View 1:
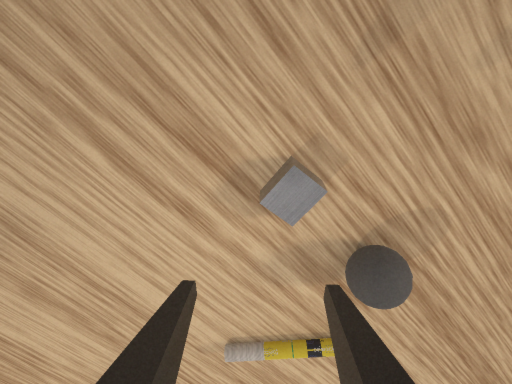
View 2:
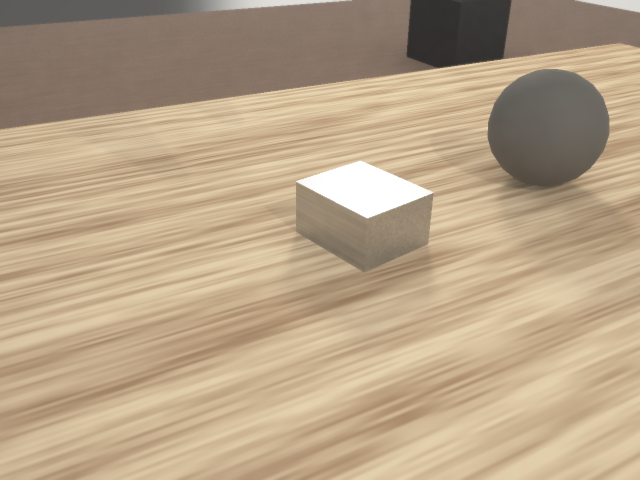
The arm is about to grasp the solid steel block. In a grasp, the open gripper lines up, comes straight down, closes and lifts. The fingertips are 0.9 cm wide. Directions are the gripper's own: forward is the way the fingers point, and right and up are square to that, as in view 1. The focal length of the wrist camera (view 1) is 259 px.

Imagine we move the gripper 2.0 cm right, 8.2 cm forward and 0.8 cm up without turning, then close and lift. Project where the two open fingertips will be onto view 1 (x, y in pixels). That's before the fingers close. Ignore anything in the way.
(251, 190) and (330, 191)

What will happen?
It's held firmly, and lifts cleanly.
